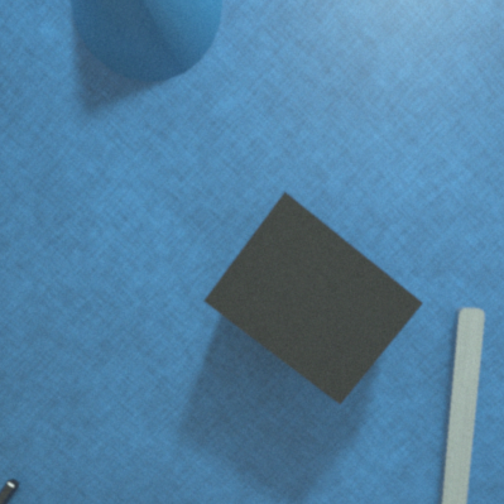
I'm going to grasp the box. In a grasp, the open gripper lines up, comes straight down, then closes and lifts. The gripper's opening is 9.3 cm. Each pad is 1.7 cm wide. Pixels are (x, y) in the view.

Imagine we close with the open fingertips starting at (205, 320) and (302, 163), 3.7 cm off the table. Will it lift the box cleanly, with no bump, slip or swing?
Yes.
